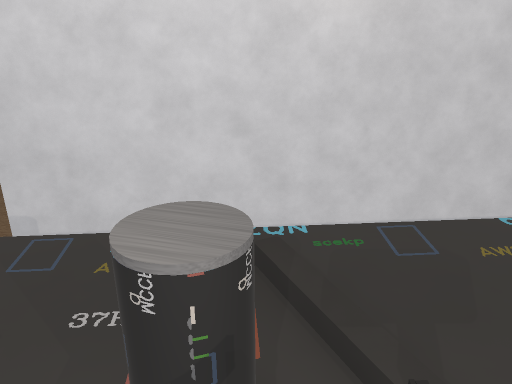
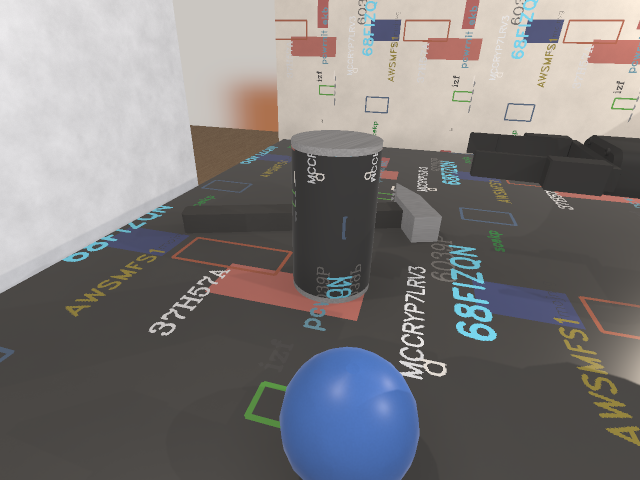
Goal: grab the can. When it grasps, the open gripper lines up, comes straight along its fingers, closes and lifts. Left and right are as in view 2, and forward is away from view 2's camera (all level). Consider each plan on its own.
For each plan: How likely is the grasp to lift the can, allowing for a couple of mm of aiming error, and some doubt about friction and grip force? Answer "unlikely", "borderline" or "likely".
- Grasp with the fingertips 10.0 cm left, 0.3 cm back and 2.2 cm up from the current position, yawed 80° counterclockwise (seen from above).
unlikely
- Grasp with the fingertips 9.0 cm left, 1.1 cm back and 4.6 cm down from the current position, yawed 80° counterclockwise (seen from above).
unlikely
